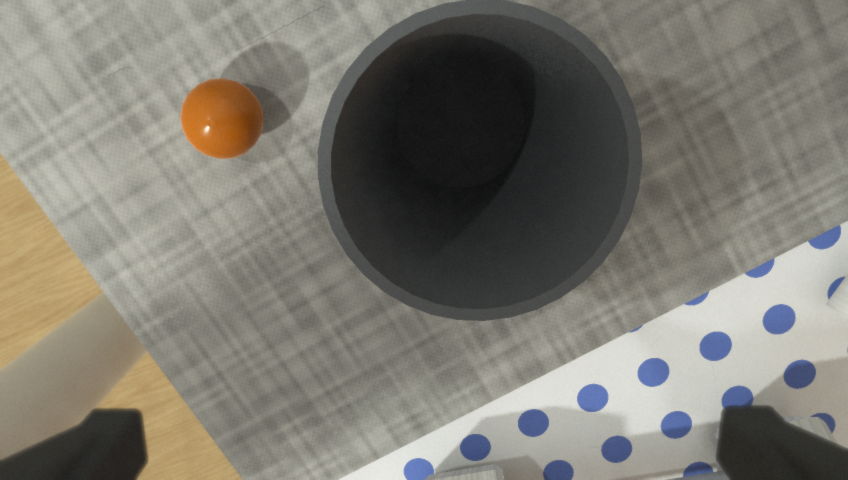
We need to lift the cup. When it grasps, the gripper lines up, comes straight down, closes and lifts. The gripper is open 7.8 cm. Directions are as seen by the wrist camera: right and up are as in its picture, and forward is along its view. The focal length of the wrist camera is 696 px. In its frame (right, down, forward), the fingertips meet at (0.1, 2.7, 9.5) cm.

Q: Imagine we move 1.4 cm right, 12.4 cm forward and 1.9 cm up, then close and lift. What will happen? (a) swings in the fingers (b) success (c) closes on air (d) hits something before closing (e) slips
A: e

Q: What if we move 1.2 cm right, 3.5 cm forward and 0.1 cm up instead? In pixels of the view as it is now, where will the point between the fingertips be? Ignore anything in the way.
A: (492, 377)

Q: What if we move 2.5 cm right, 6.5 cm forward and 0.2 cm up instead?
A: (538, 347)
